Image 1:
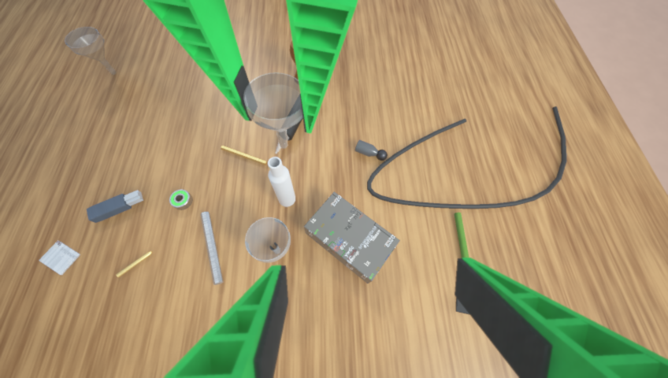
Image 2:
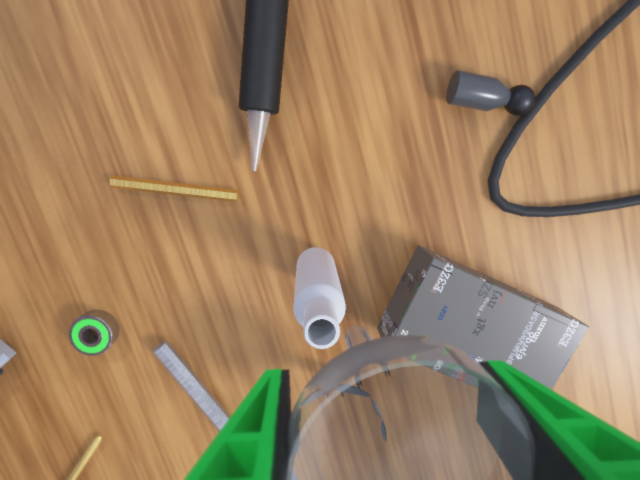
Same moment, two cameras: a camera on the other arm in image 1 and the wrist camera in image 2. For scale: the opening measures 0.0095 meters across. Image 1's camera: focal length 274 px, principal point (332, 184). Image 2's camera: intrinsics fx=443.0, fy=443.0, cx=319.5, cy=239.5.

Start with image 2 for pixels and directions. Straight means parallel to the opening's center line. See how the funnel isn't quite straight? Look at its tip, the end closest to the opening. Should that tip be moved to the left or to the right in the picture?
Right
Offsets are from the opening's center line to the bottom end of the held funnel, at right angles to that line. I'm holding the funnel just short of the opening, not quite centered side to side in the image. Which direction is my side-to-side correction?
Leftward.
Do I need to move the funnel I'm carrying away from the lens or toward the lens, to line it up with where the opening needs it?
I need to move it away from the lens.
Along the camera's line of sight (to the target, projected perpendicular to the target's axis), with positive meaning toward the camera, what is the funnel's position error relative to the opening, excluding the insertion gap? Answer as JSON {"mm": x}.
{"mm": 6}
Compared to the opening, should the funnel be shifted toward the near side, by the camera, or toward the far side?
Toward the far side, 6 mm.
